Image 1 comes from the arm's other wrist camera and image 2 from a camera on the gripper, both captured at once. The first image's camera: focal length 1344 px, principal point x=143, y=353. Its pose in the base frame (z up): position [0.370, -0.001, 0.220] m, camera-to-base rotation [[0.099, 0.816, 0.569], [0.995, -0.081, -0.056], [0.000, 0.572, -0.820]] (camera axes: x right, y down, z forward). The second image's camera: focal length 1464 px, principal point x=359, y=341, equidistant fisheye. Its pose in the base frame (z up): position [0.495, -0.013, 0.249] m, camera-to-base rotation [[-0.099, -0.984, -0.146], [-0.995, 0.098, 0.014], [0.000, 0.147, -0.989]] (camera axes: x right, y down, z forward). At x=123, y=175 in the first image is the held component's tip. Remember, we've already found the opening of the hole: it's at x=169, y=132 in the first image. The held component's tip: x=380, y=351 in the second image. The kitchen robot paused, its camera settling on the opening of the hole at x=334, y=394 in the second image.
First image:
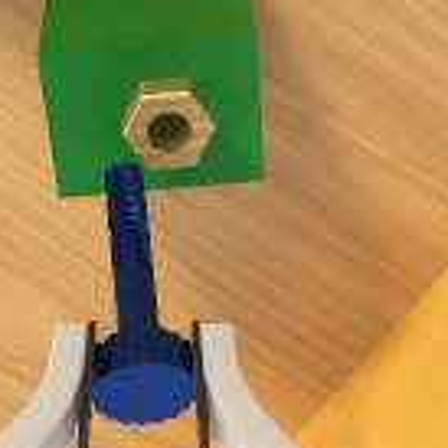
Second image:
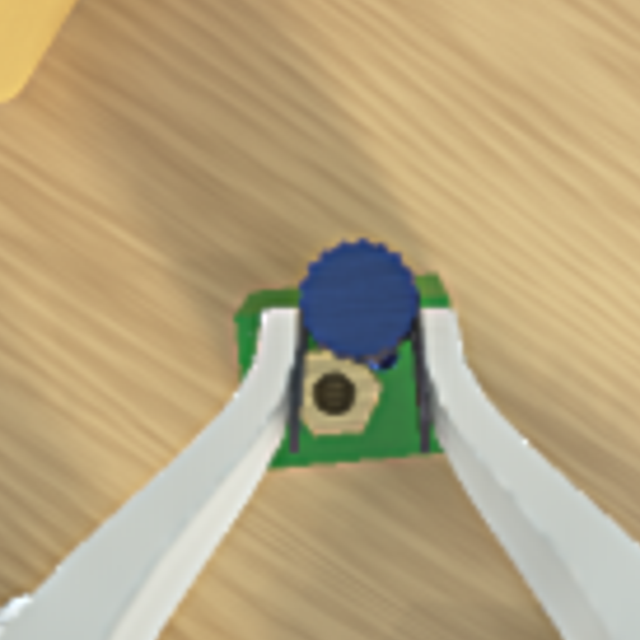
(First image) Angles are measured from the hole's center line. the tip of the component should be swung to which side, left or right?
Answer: right
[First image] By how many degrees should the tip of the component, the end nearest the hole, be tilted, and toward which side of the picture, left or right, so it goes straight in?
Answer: 4.4° to the right
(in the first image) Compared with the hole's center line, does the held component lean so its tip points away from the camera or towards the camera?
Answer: towards
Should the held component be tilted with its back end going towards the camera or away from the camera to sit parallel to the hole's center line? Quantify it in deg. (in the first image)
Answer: towards, 17.9 degrees
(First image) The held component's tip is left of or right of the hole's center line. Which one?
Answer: left
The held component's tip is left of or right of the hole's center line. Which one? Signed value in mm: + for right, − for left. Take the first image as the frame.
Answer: -7
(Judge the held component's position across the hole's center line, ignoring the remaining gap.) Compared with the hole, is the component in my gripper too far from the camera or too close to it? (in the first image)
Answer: It's too far from the camera.
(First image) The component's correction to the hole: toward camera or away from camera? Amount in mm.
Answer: Toward camera, 6 mm.
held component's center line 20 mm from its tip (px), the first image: x=133, y=276
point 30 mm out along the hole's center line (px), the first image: x=172, y=233
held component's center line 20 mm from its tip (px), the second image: x=370, y=327
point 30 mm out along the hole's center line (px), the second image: x=330, y=437
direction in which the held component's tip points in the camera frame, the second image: [0.08, 0.16, 0.98]
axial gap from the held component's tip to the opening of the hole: 1 mm
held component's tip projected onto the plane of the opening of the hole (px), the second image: x=380, y=350
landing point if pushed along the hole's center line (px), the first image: x=123, y=172
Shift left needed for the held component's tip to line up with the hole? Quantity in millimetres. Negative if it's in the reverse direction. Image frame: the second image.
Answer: 7
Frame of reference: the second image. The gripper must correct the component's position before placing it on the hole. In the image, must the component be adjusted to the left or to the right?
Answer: To the left
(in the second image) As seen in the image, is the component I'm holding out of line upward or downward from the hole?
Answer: upward
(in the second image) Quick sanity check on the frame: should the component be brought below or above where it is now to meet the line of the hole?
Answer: Below
